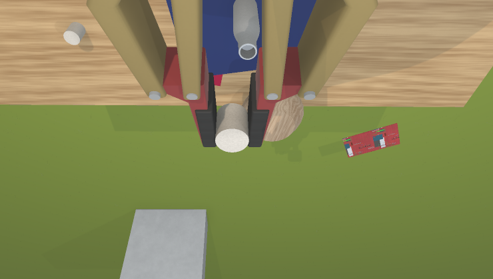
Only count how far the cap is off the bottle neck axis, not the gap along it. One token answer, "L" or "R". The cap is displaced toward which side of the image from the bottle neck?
L
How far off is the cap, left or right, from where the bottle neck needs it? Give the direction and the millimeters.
11.4 mm left
